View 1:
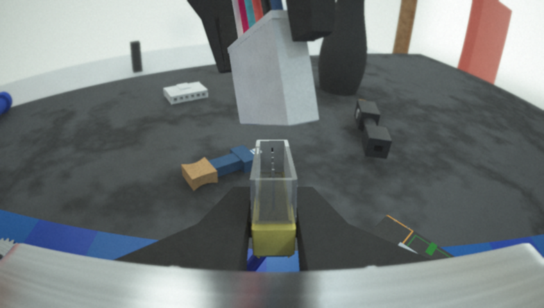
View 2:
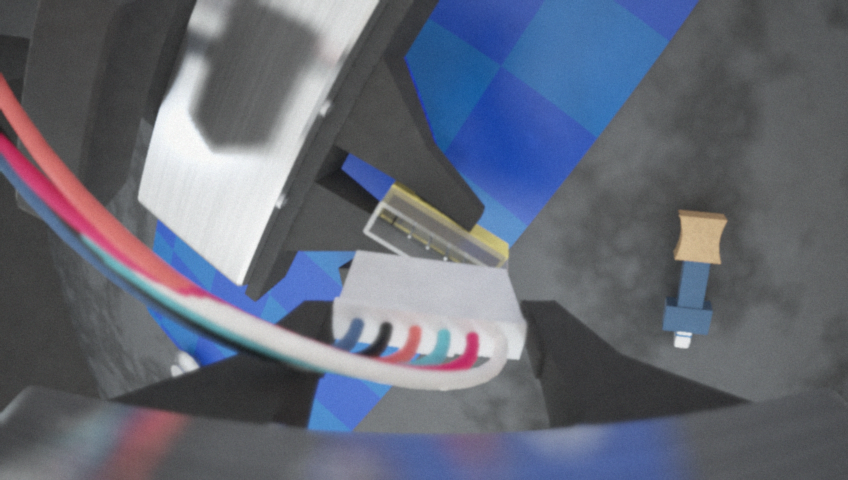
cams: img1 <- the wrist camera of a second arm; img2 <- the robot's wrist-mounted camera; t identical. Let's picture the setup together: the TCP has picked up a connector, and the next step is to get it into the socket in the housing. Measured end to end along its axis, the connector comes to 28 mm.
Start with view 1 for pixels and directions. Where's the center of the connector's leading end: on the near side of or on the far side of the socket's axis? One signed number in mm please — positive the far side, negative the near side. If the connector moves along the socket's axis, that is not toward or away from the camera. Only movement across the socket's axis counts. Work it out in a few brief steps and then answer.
View 1: leading end at [272, 122], socket at [272, 155]
View 2: leading end at [429, 274], socket at [435, 255]
Let g be the gap along the axis, d the offset away from view 1's camera, and s the offset to the right in view 1
s ≈ 0.0 mm
In view 1 it looks 9.9 mm out along the axis: 0.96 g + 0.28 d = 9.9
In view 2 it looks 0.0 mm across the axis (right is positive): 0.96 d - 0.28 s = 0.0
Solving: g = 10.3 mm, d = 0.0 mm
Answer: 0.0
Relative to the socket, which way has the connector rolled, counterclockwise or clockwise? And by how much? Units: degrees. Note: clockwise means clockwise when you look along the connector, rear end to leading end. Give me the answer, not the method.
counterclockwise, 23°
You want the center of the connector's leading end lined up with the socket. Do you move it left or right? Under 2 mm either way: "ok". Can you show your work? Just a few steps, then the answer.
Leading end at [272, 122], socket at [272, 155]
Gap along the axis ≈ 10.3 mm
Pushed straight in, it lands at [272, 155]
Its miss has a component of 0.1 px left
Scale that way ≈ 3.24 px/mm
Offset = 0.1 / 3.24 = 0.0 mm
Answer: ok
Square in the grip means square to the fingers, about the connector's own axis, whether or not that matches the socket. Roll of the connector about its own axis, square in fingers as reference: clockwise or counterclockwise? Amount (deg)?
clockwise, 8°
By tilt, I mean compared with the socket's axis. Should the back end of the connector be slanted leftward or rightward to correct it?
It should be slanted rightward.
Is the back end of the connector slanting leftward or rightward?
It slants leftward.
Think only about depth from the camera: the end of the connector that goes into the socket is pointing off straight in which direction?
Toward the camera
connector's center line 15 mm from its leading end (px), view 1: [264, 73]
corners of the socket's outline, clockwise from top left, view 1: [260, 140], [284, 140], [292, 178], [255, 178]
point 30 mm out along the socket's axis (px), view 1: [272, 56]
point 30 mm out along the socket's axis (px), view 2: [415, 317]
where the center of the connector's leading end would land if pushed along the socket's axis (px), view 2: [435, 255]
